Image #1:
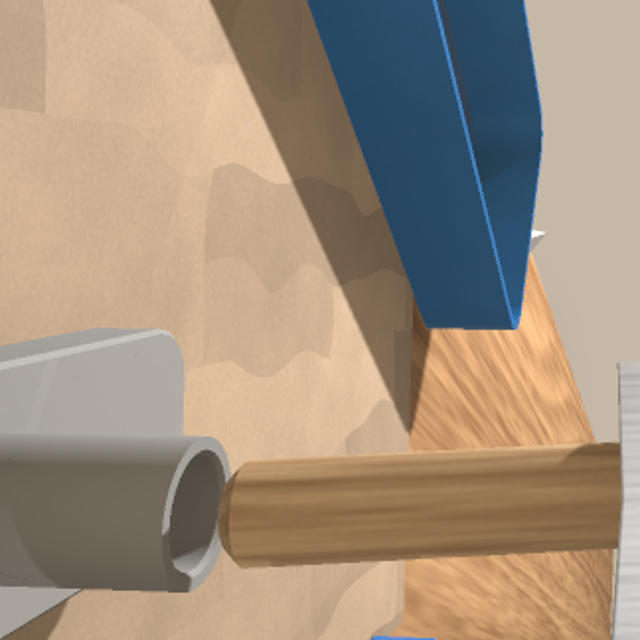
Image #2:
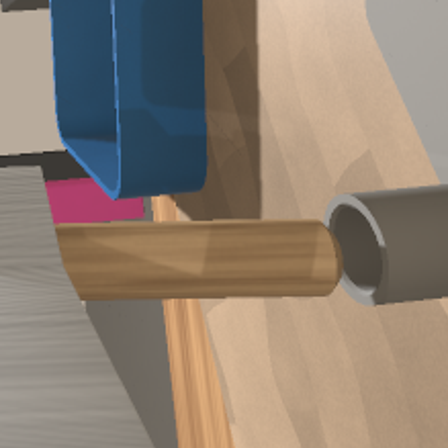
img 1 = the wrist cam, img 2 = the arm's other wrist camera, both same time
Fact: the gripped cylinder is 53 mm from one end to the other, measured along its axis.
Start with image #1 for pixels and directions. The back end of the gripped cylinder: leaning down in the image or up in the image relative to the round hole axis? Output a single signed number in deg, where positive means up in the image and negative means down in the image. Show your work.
Tip at (230, 514)
30 mm back along its center line: (545, 498)
If it were straight, that would be at (543, 523)
The difference has a component of 26.1 px up in the image
At about 11.12 px/mm, that's 26.1 / 11.12 = 2.3 mm
Its back end leans asin(2.3 / 30) = 4° that way, so its tip points down in the image
=> +4

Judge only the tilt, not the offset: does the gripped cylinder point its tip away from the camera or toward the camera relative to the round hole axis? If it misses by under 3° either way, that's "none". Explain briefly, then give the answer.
If it were straight, the gripped cylinder would be seen about 67° from end-on
It's seen about 71° from end-on
Its back end leans 71 - 67 = 4° away from the camera, so its tip points toward the camera
=> toward

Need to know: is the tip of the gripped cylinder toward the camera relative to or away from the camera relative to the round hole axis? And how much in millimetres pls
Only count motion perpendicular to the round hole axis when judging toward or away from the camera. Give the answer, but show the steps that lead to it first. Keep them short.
Image #1: tip at (230, 514), round hole at (199, 512)
Image #2: tip at (330, 256), round hole at (353, 248)
Let g be the gap along the axis, d the offset away from image #1's camera, and s the offset downward in image #1
s ≈ 0.1 mm
In image #1 it looks 2.8 mm out along the axis: 0.91 g + 0.41 d = 2.8
In image #2 it looks 0.7 mm across the axis (down is positive): -1.0 d + 0.07 s = 0.7
Solving: g = 3.4 mm, d = -0.7 mm
=> 0.7 mm toward
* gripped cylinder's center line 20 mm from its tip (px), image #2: (177, 259)
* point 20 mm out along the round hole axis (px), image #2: (207, 263)
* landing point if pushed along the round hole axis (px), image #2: (355, 254)
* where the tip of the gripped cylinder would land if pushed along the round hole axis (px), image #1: (196, 513)
